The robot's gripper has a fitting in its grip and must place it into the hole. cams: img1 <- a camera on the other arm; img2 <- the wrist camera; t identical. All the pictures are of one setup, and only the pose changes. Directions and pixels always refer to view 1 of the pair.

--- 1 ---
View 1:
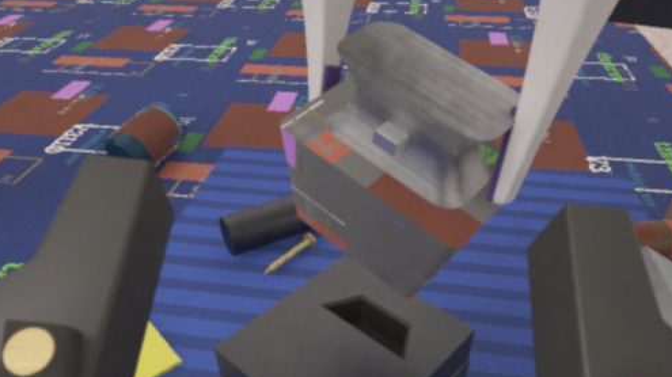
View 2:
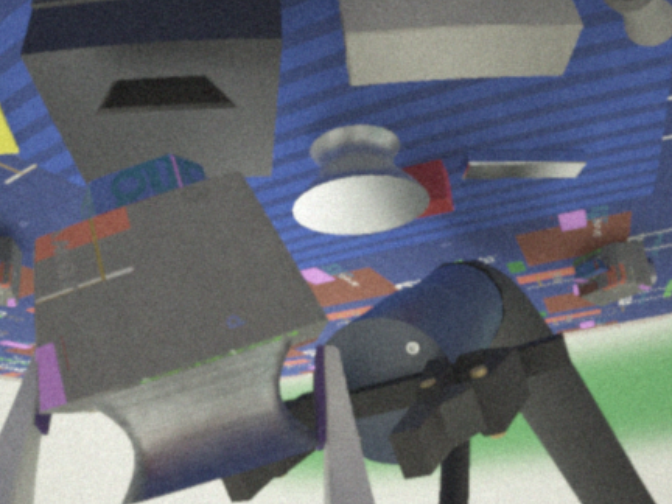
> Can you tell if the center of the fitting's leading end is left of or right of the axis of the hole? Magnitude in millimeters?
left, 1.2 mm
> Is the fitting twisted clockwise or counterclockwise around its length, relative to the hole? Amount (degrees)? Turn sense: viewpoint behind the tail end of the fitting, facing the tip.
counterclockwise, 3°
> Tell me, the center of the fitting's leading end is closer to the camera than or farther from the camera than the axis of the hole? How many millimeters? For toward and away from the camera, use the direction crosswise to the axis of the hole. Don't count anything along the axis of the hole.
farther, 5.5 mm
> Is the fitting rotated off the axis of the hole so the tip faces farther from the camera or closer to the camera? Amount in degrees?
farther, 14°
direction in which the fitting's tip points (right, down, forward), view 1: [-0.14, 0.57, 0.81]

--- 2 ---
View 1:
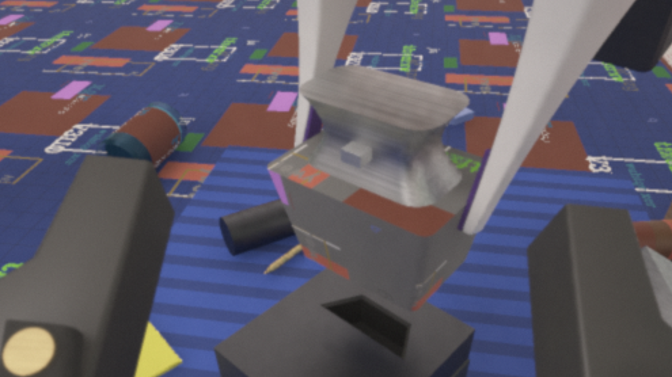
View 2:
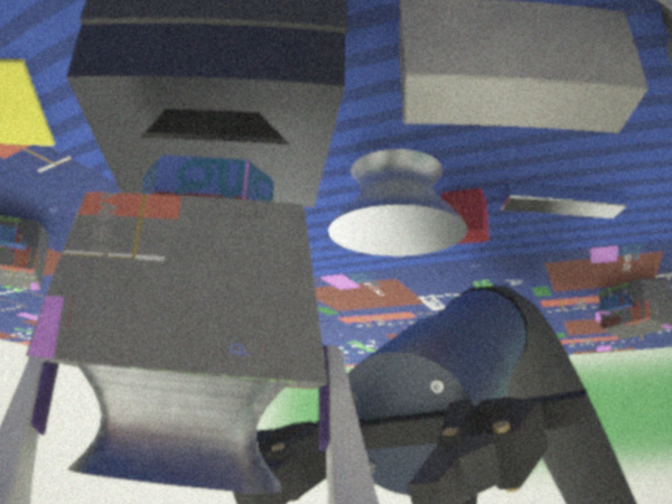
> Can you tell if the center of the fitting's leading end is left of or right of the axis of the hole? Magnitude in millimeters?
right, 2.8 mm
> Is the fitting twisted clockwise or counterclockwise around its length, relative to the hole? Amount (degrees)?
counterclockwise, 2°
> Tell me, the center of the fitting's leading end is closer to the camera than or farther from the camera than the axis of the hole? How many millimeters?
farther, 3.5 mm
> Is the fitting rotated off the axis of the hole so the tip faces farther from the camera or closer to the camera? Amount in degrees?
farther, 2°
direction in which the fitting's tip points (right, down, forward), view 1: [0.07, 0.74, 0.67]

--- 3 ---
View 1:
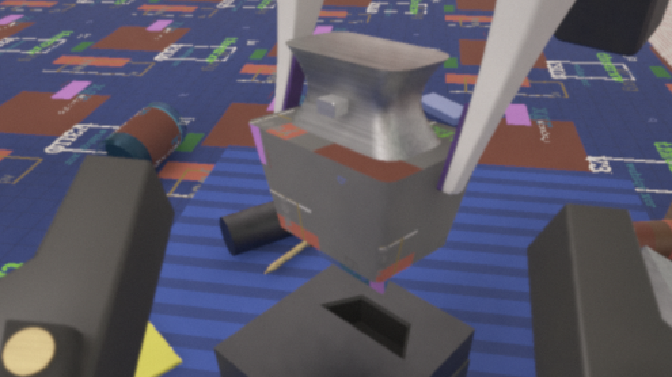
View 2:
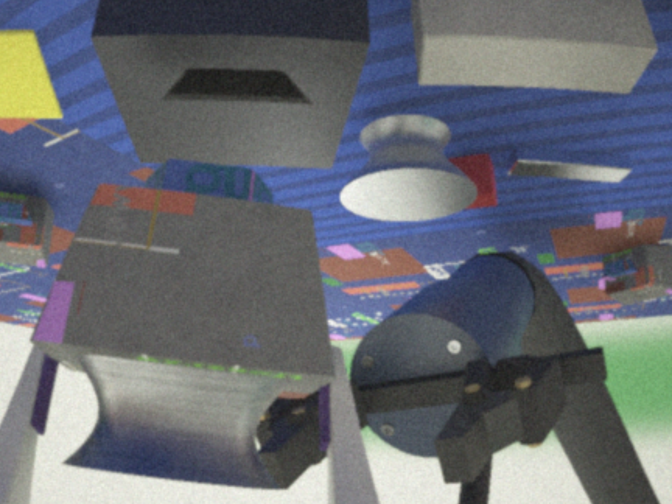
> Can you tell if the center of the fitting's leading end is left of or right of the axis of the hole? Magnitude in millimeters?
left, 4.6 mm
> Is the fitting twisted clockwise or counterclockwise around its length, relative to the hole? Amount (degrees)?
clockwise, 5°
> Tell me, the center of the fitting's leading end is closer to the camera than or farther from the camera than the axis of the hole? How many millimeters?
farther, 0.9 mm
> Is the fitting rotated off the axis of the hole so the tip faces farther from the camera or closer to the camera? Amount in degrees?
closer, 6°
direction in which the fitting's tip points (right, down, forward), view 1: [0.01, 0.82, 0.57]

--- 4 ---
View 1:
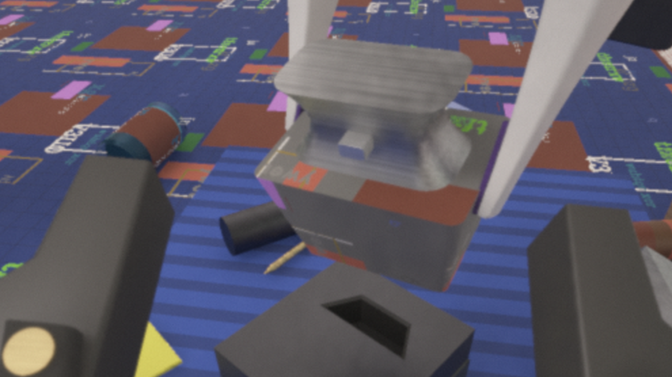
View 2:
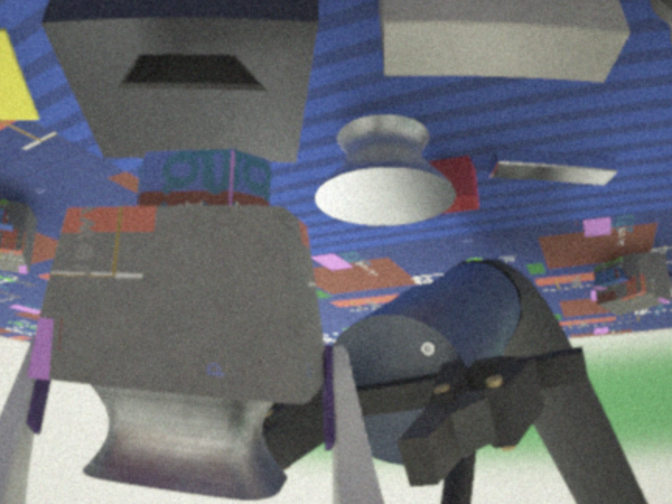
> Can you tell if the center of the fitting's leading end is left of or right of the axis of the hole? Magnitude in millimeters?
right, 6.4 mm
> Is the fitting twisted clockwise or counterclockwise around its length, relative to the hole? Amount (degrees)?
counterclockwise, 13°
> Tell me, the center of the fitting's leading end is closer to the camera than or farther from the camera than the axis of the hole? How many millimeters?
farther, 1.6 mm
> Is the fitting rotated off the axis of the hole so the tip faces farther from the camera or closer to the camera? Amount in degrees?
farther, 12°
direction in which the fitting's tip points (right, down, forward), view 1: [0.18, 0.62, 0.77]
